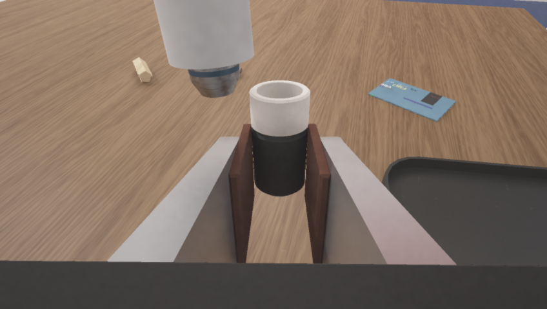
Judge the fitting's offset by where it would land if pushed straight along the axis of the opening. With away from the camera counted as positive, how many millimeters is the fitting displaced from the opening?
-2 mm
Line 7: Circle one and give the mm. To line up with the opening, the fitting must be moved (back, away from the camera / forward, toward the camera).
Back, away from the camera, 2 mm
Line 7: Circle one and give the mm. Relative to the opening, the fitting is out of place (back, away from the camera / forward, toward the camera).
Forward, toward the camera, 2 mm
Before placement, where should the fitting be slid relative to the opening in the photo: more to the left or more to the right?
It should be slid more to the right.
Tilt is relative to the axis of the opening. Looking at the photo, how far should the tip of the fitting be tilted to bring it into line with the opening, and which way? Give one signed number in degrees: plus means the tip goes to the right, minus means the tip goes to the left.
-3°
